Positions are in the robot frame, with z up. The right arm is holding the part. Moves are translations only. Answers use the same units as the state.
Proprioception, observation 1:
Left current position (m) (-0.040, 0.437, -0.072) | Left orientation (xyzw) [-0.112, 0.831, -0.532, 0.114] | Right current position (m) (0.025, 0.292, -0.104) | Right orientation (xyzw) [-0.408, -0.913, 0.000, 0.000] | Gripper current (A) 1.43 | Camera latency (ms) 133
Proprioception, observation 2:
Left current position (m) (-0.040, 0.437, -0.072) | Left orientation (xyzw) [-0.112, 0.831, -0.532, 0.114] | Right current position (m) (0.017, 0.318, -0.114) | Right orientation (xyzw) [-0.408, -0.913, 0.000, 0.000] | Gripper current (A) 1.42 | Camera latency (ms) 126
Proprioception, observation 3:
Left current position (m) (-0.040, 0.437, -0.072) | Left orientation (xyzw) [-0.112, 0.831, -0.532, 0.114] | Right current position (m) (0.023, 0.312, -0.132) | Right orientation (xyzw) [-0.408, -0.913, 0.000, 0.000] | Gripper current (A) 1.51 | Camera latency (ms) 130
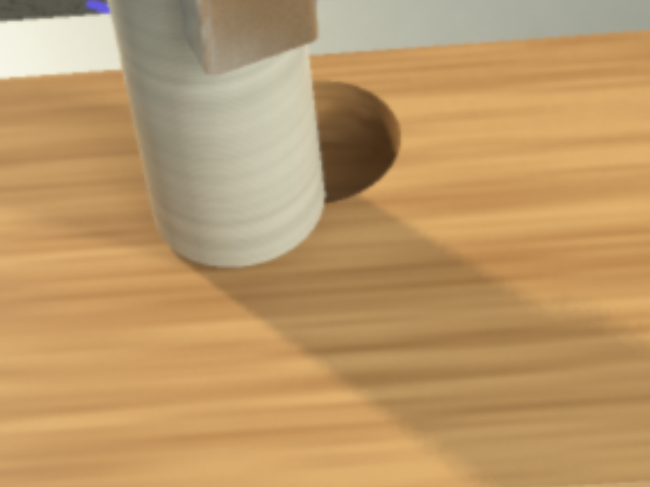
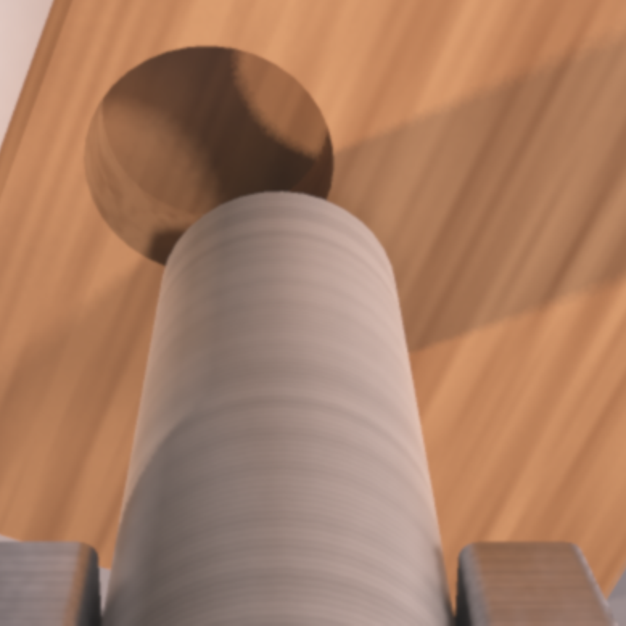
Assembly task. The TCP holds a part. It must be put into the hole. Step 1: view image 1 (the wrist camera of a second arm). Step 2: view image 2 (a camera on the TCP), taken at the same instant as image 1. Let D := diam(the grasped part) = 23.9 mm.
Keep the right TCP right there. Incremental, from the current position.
(0.000, 0.000, 0.000)
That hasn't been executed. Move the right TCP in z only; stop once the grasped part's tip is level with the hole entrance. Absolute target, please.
(0.023, 0.312, -0.133)
